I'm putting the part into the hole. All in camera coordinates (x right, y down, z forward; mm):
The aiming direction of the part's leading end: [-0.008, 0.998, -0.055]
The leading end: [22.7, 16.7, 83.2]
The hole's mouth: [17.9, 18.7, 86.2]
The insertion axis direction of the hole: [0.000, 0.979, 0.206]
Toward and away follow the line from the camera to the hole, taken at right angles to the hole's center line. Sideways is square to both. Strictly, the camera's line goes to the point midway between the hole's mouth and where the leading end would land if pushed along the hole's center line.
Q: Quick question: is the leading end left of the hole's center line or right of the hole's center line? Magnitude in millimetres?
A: right, 5.3 mm

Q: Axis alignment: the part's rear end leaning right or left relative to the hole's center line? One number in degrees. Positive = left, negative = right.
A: 3

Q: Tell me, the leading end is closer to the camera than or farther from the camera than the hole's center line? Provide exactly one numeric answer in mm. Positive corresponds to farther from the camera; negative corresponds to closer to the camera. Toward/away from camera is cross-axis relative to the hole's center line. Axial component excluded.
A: -1.2

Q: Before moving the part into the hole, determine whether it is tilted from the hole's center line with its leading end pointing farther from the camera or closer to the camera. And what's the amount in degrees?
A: closer, 15 deg
